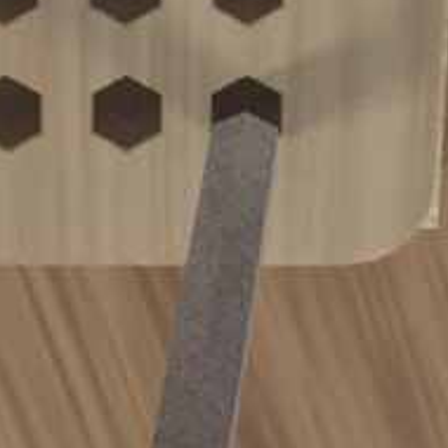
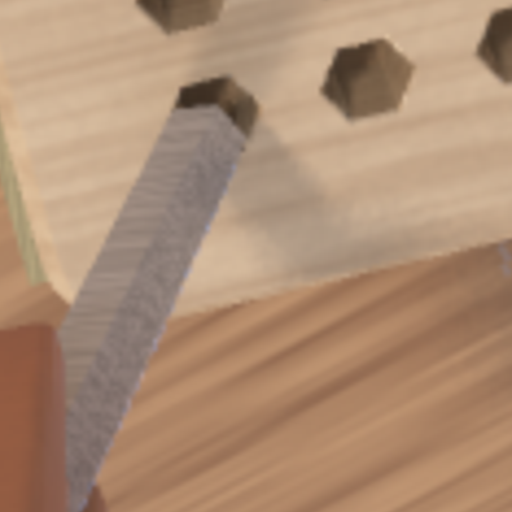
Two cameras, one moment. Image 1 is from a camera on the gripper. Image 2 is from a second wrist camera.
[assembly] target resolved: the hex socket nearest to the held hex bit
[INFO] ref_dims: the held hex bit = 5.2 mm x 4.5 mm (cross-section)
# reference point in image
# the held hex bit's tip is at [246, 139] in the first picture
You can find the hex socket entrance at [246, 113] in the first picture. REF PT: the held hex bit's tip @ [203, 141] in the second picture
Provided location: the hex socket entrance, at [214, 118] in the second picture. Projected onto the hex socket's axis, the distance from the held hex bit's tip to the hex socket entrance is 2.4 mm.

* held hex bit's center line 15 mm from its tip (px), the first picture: [220, 284]
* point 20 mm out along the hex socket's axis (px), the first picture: [256, 229]
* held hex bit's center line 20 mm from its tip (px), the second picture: [127, 299]
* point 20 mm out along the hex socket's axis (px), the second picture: [262, 298]
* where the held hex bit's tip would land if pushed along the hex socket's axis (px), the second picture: [198, 121]
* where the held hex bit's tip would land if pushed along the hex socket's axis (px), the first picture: [245, 126]

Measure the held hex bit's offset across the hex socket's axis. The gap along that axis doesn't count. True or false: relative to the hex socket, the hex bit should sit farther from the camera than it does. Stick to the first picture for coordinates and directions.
False

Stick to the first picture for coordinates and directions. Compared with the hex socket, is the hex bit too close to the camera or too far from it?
Too far

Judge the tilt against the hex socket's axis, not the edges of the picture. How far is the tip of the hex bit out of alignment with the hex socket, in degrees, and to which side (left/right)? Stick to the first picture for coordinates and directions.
9 degrees, right

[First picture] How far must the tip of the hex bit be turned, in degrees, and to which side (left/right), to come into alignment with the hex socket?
9 degrees, left

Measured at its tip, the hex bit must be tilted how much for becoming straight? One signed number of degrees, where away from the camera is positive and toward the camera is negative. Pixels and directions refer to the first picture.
+16°

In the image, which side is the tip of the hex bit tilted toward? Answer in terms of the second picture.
Right

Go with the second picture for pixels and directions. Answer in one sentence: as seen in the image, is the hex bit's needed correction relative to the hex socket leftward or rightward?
Its needed correction is rightward.

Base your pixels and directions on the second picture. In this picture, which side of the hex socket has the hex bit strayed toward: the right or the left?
It has strayed toward the left.
